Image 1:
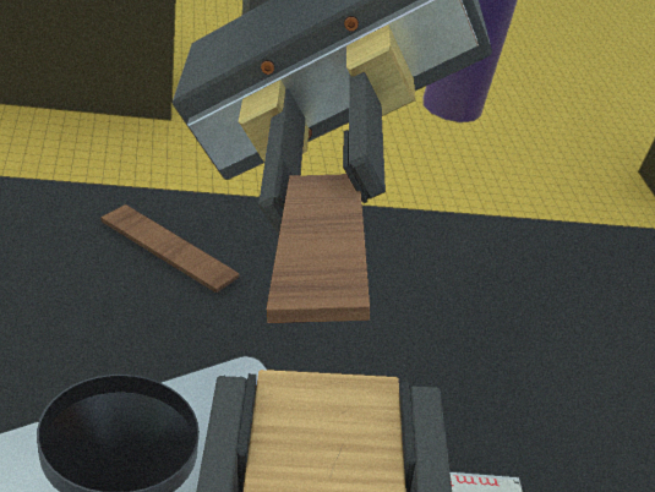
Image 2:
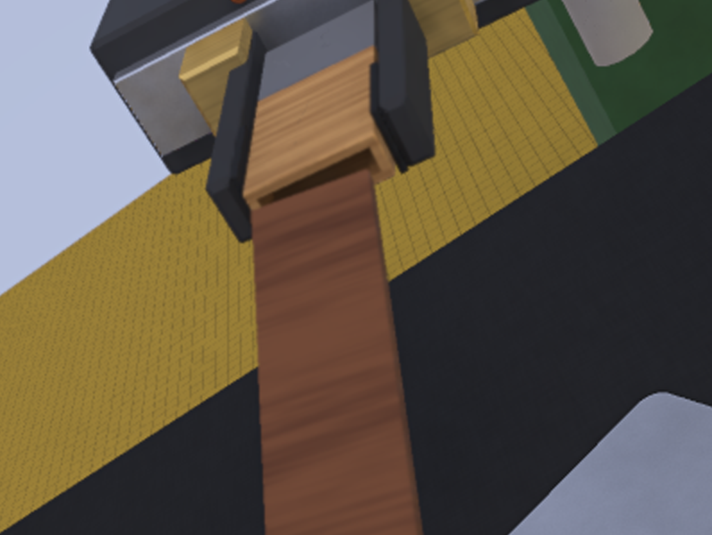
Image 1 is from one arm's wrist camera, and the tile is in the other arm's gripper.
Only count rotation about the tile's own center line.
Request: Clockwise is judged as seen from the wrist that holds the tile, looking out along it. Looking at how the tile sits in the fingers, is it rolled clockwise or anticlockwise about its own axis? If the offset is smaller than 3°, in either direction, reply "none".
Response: Anticlockwise
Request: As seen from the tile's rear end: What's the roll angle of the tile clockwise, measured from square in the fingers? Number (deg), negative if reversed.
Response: -24.4
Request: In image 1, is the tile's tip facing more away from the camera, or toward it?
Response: Toward
